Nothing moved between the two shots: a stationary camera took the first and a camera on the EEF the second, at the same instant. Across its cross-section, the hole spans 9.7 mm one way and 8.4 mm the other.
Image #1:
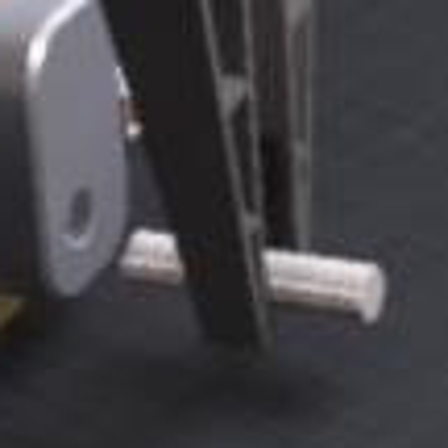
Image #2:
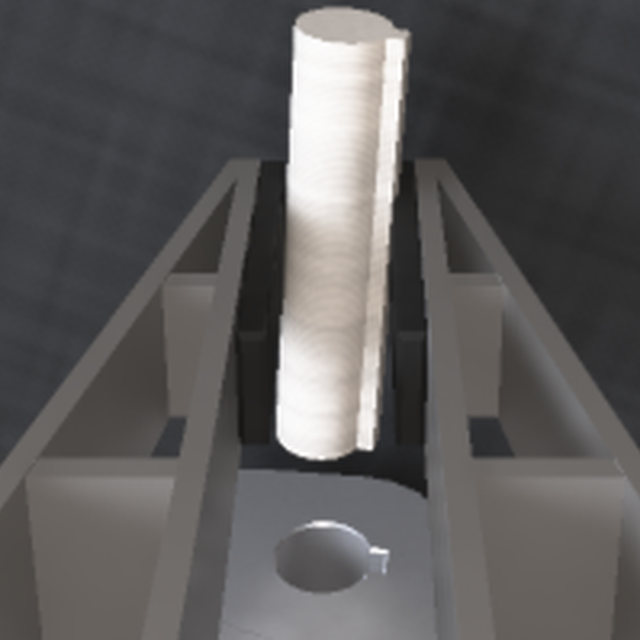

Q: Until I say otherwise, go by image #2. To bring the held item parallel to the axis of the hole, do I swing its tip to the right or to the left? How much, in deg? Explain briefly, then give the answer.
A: Tip at x=319, y=430
30 mm back along its center line: x=338, y=131
If it were straight, that would be at x=316, y=129
The difference has a component of 22.1 px to the right
At about 12.12 px/mm, that's 22.1 / 12.12 = 1.8 mm
Its back end leans asin(1.8 / 30) = 3° that way, so its tip points to the left
Answer: right, 3°

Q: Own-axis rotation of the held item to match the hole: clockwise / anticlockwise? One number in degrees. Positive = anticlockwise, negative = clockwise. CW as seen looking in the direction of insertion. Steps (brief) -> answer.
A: Across its tip, its midline runs from x=272, y=418 to x=368, y=442
Matched to the hole, that would run from x=269, y=424 to x=370, y=436
So it's rolled about 10° clockwise
Answer: 10

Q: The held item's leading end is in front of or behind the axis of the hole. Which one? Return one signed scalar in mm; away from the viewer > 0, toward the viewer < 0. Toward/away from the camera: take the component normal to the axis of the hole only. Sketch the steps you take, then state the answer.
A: Image #2: tip at x=319, y=430, hole at x=322, y=556
Image #1: tip at x=137, y=258, hole at x=81, y=217
Let g be the gap along the axis, d the offset away from image #2's camera, and s the offset to the right in image #2
s ≈ -0.1 mm
In image #2 it looks 10.7 mm out along the axis: 0.75 g + 0.67 d = 10.7
In image #1 it looks 5.1 mm across the axis (down is positive): 0.81 d + 0.59 s = 5.1
Solving: g = 8.6 mm, d = 6.4 mm
Answer: 6.4
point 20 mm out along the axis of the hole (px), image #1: x=201, y=231
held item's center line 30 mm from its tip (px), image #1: x=315, y=285
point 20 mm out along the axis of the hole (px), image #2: x=320, y=364
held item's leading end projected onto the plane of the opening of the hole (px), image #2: x=320, y=507
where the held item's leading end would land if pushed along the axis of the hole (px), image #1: x=87, y=252
